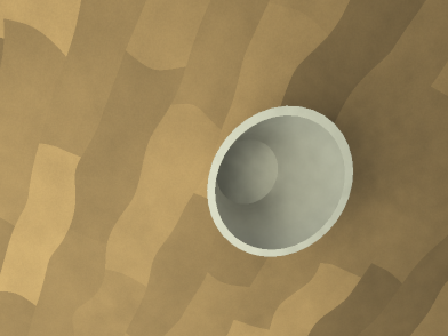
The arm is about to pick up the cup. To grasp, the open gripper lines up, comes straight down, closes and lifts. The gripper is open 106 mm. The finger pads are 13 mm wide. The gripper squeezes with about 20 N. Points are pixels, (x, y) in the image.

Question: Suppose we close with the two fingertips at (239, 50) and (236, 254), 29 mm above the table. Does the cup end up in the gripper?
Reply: Yes.
